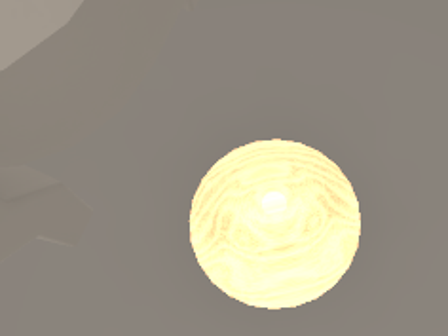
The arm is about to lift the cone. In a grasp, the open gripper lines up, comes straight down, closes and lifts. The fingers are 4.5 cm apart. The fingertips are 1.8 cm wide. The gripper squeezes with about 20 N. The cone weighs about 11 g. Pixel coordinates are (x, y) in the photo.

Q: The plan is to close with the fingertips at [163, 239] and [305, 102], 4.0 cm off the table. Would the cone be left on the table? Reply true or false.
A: true
